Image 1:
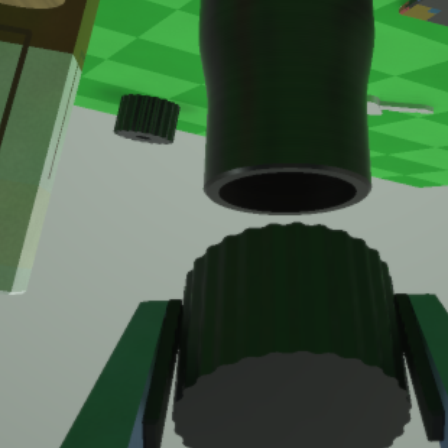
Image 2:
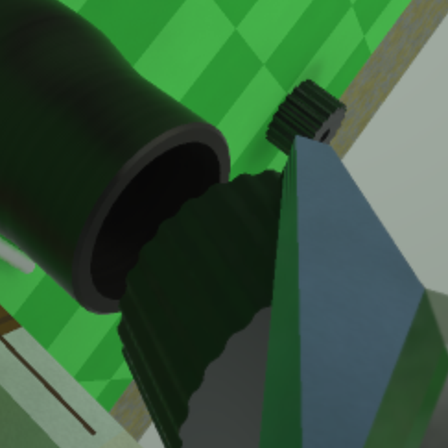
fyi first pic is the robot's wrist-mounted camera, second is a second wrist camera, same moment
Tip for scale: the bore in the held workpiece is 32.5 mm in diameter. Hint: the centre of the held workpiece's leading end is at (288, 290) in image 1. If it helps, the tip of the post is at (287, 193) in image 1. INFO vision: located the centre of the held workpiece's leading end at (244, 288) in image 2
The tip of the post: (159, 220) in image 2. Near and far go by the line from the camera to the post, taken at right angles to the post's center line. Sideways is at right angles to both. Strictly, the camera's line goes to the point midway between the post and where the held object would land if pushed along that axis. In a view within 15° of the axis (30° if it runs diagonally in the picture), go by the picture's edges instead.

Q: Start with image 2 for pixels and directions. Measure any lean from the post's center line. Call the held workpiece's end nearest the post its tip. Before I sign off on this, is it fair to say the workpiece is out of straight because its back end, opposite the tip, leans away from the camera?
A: No
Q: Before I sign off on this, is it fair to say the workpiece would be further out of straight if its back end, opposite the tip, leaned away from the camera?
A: No
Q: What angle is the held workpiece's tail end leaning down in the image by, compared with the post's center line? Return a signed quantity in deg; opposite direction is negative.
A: 12
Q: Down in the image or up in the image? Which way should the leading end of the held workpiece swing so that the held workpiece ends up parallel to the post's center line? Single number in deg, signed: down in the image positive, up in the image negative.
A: 12
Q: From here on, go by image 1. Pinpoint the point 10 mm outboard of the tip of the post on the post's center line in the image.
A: (288, 247)
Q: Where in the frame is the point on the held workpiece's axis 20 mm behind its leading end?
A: (292, 401)
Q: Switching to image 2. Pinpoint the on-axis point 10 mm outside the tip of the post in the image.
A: (206, 258)
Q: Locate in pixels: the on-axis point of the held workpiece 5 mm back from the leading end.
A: (259, 310)
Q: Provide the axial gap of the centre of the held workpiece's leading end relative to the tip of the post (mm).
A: 17 mm
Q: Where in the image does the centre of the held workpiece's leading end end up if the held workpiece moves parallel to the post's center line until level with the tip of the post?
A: (159, 220)
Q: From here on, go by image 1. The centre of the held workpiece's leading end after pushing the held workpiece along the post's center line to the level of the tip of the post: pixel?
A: (287, 193)
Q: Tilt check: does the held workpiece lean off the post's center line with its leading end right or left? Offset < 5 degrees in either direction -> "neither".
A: neither
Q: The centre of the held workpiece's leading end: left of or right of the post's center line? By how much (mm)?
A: 0 mm
